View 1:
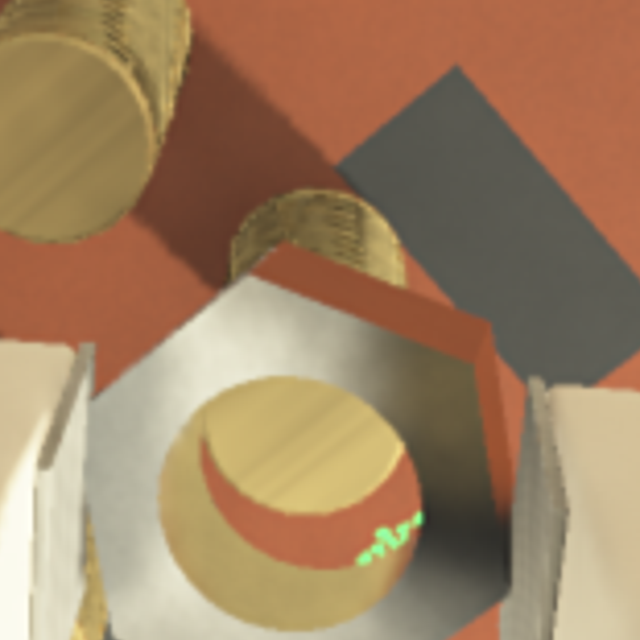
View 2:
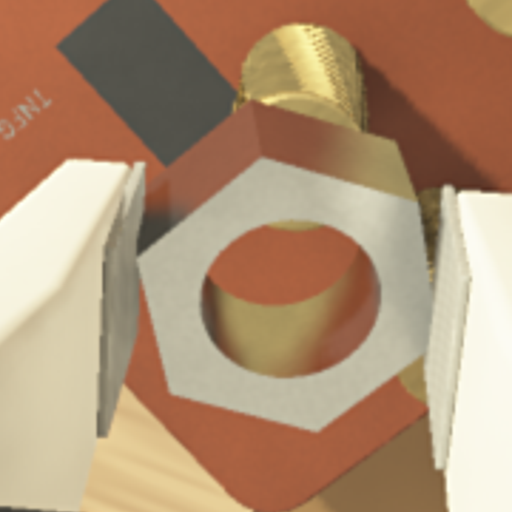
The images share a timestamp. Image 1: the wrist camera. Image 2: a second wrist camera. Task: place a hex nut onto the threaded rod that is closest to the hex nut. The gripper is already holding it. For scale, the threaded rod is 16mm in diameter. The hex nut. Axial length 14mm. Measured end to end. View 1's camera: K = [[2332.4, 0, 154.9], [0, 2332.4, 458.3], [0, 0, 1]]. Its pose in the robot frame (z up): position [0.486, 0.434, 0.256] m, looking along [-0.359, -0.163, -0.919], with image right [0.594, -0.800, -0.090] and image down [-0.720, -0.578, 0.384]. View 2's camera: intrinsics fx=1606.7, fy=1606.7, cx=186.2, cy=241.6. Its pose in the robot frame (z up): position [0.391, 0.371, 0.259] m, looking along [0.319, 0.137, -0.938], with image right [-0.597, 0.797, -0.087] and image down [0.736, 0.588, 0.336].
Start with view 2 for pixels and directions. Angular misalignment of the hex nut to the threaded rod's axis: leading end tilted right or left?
Left
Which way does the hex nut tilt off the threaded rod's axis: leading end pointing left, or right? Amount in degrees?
Left, 8°
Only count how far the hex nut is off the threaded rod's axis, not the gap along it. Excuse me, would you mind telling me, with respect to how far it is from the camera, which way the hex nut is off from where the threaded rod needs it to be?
Too far from the camera
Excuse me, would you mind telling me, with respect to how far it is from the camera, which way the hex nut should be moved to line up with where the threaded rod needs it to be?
Nearer the camera
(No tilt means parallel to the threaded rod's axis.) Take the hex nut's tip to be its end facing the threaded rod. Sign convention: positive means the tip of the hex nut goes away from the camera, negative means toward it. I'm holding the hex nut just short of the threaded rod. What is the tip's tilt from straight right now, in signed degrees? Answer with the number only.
-7
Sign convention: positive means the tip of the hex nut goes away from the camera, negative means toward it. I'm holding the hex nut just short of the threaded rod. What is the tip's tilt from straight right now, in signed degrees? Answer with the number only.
-7
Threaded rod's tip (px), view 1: [303, 421]
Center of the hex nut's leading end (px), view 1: [319, 452]
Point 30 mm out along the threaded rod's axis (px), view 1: [288, 600]
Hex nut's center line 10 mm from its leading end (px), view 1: [296, 490]
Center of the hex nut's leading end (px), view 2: [277, 232]
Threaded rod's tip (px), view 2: [295, 164]
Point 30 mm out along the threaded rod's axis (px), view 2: [287, 263]
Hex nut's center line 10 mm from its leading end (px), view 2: [287, 281]
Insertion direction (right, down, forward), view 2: [0.09, -0.34, 0.94]
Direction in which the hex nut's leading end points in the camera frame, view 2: [-0.04, -0.46, 0.89]
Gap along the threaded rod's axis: 13.3 mm
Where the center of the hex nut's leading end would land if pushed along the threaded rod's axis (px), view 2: [282, 191]
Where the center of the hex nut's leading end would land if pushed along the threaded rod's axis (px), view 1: [323, 383]
